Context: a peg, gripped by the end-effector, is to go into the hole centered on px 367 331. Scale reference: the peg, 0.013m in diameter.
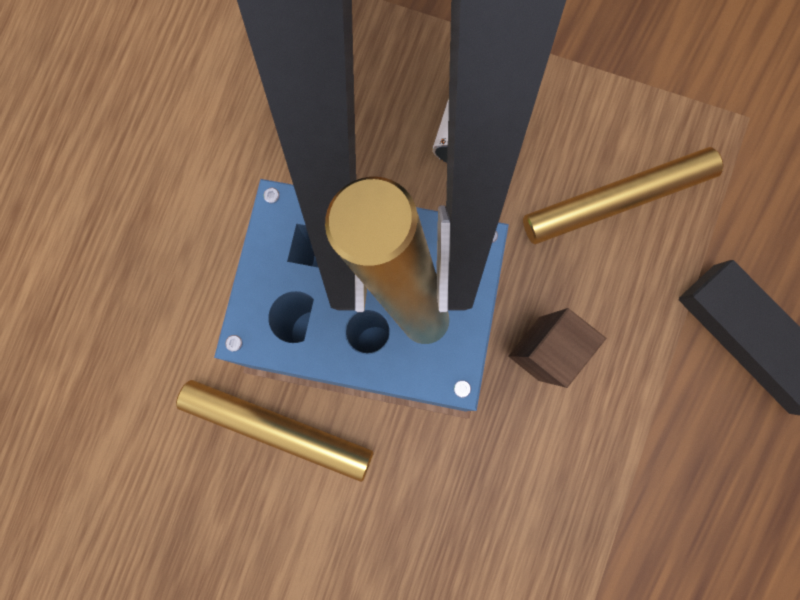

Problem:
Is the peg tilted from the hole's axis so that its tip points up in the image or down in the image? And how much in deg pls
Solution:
Down, 1°
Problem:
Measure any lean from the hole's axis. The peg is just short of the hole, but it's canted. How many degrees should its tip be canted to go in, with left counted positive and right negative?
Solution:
+7°
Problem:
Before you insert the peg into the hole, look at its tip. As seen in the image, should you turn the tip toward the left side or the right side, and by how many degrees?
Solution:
The left side, 7 degrees
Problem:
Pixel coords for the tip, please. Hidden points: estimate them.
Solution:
[425, 320]
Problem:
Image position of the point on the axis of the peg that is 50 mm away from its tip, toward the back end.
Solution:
[401, 275]
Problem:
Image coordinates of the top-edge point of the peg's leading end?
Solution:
[425, 300]
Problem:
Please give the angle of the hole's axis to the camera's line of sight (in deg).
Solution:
9°
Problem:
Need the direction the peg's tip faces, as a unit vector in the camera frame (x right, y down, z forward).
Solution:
[0.13, 0.21, 0.97]
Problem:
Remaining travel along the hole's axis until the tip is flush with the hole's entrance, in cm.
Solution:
Unclear from nearly end-on: roughly 1.4 to 3.4 cm. A look from the side would settle it.
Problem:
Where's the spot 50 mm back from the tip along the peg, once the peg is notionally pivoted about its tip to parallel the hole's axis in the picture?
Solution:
[431, 279]
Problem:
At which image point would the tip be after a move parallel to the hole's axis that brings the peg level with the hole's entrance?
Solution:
[424, 332]
